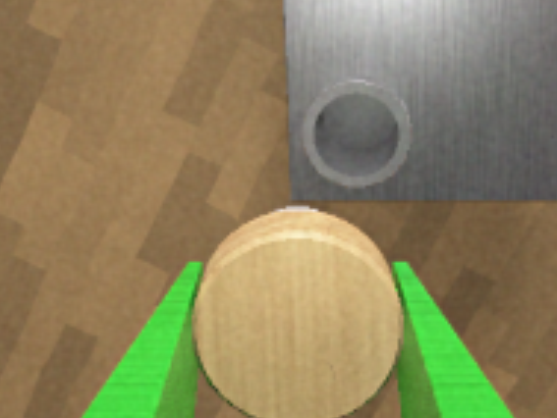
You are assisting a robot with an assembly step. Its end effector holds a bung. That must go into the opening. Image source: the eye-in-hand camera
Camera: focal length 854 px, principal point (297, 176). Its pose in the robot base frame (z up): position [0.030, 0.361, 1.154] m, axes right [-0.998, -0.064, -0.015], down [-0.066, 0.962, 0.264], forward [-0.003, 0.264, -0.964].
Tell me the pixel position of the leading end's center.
(297, 257)
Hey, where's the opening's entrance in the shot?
(356, 135)
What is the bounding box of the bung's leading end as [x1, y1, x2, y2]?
[244, 207, 350, 306]
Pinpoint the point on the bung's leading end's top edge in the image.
(297, 206)
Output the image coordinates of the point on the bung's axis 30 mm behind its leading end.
(297, 313)
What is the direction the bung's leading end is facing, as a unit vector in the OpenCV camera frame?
[0.00, -0.24, 0.97]
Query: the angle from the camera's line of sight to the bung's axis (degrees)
20°
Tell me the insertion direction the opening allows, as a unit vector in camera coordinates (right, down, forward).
[0.11, -0.27, 0.96]
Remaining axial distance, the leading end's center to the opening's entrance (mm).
Unclear from nearly end-on: roughly 68 to 96 mm. A side view would help.
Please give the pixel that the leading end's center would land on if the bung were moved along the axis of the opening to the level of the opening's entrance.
(326, 158)
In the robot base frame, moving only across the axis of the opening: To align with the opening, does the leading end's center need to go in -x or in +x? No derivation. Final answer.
-x
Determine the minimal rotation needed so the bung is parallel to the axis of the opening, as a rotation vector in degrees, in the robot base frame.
[-2, 6, 0]
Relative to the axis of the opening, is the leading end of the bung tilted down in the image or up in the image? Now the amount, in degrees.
Down, 1°
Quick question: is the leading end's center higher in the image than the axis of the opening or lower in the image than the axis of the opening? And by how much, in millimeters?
Lower, 7.7 mm
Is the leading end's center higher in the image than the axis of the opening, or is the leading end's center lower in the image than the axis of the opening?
Lower
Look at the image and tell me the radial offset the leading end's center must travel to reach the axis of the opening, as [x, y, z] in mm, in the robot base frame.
[-8.4, -8.2, 0.8]
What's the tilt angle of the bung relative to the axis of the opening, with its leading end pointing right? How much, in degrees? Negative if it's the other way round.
-6
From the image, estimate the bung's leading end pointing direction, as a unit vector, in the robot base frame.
[0.01, 0.02, -1.00]
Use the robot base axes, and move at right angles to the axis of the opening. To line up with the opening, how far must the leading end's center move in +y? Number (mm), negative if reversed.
-8.2
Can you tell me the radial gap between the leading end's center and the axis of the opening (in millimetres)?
11.8 mm
